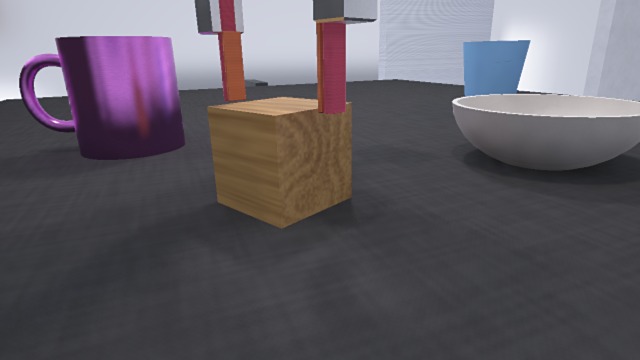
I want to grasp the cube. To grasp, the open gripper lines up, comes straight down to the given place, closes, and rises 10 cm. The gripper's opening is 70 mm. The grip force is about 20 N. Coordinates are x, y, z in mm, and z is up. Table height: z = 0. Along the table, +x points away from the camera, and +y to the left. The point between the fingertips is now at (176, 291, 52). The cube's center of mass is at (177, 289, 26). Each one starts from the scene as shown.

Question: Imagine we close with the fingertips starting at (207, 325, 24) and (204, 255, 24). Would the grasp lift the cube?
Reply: No

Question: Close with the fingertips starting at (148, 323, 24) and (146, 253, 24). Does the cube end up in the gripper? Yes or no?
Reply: No

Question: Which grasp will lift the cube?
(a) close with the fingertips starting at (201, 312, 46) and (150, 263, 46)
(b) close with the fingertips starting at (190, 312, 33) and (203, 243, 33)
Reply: (a)
